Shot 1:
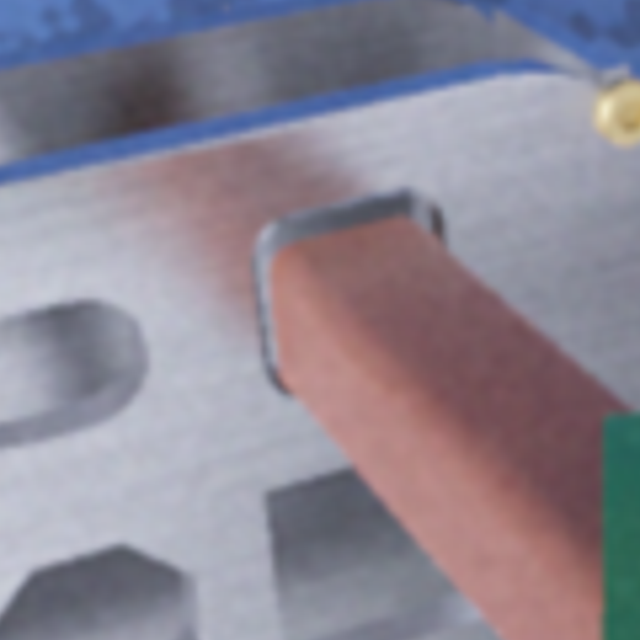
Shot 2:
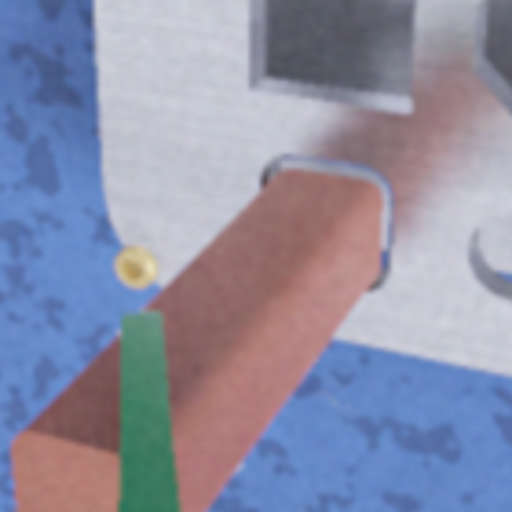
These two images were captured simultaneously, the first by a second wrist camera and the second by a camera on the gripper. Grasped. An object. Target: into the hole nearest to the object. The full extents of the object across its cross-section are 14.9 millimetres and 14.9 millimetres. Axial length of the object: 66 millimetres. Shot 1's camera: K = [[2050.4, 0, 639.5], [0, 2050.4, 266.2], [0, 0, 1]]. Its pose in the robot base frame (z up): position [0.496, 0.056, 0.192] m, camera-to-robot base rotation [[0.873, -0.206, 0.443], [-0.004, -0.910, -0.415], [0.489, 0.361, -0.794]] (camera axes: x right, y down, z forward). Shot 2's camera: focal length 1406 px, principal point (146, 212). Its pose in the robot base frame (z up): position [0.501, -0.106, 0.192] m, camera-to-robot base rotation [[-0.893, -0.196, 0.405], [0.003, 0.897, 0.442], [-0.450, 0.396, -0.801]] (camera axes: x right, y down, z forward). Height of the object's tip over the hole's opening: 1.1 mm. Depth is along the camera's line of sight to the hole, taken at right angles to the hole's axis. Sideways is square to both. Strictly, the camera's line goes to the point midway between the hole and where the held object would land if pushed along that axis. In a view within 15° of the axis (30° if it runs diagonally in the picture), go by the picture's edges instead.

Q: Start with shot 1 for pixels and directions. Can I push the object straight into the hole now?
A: Not yet. Move the object 0.8 mm up in the image. Then push it straight in.

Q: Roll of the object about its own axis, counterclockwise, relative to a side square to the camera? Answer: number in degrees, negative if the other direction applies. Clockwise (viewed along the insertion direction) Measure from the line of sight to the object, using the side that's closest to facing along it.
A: -34
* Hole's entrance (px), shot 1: (355, 294)
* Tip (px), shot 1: (353, 305)
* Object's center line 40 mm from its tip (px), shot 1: (556, 509)
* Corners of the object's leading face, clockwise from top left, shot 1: (264, 249), (423, 210), (435, 357), (283, 400)
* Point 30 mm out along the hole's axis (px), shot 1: (500, 436)
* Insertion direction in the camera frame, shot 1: [-0.49, -0.36, 0.79]
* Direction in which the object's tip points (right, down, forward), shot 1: [-0.49, -0.36, 0.80]
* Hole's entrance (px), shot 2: (324, 224)
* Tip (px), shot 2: (327, 225)
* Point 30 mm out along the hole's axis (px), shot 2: (233, 329)
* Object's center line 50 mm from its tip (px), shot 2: (158, 422)
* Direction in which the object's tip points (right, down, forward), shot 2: [0.45, -0.40, 0.80]
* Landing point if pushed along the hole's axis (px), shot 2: (329, 221)
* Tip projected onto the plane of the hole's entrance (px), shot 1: (348, 300)
